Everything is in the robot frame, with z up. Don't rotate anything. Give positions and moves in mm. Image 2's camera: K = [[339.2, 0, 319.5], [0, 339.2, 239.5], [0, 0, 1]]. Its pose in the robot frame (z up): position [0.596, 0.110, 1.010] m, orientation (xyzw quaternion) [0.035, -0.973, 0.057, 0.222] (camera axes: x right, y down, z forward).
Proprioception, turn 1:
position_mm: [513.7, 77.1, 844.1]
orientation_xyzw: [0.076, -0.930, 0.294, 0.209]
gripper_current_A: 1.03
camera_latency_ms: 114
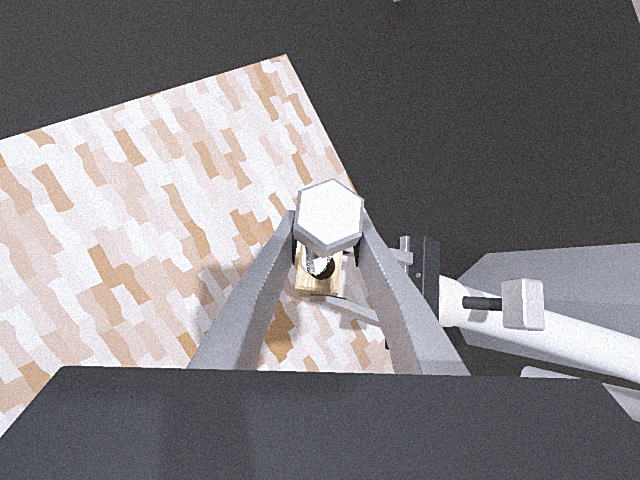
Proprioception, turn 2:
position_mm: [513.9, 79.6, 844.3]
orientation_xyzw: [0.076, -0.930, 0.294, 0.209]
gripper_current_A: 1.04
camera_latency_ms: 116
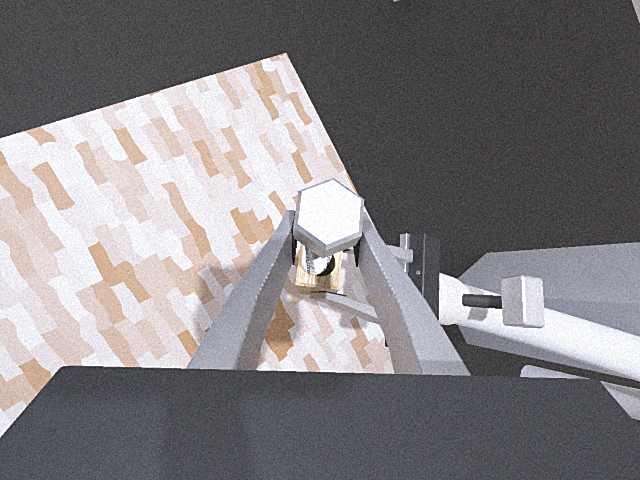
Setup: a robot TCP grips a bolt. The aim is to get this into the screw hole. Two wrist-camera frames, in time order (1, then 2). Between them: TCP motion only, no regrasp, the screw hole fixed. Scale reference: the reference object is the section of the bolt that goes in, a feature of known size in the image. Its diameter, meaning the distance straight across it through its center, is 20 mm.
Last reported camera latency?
116 ms
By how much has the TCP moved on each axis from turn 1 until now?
[0.2, 2.5, 0.2]
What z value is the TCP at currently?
844.3 mm
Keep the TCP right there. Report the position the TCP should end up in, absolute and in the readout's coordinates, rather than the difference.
[513.9, 79.6, 844.3]
